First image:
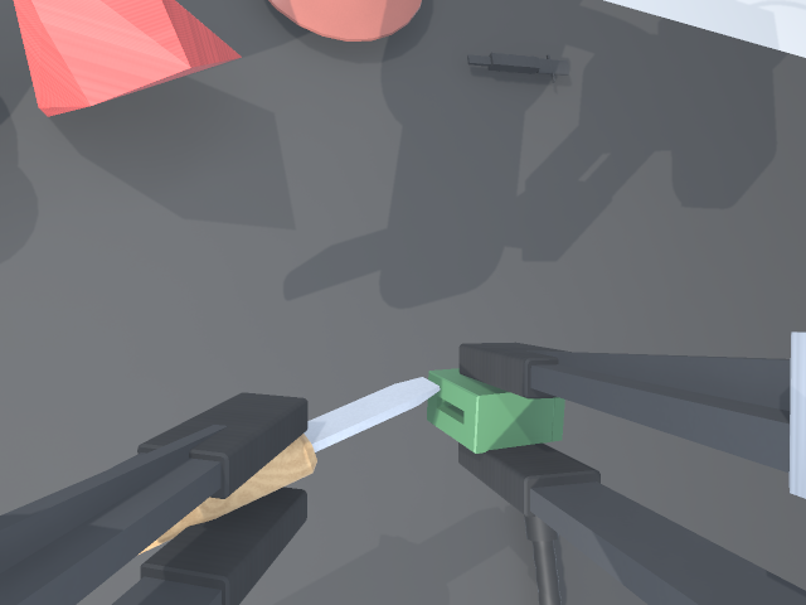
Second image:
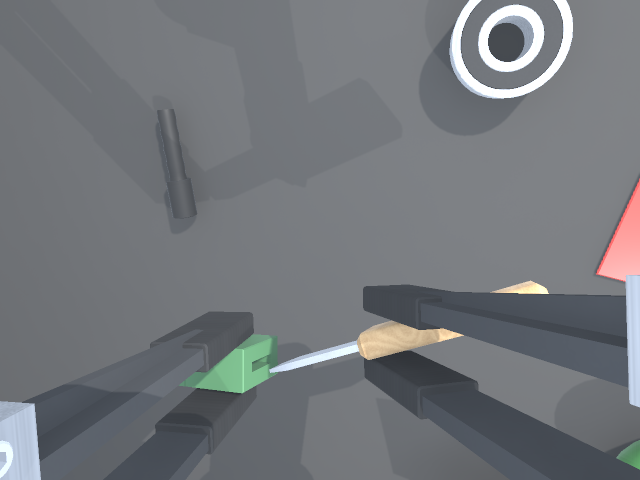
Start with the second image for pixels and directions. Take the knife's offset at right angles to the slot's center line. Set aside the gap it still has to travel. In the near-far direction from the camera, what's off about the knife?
It's too far from the camera.
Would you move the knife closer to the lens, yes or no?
Yes
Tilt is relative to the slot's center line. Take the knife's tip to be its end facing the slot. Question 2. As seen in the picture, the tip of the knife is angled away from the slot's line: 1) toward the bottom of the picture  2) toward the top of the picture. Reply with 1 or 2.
1
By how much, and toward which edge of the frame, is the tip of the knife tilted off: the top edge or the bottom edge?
17° toward the bottom edge
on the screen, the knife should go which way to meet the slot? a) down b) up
b
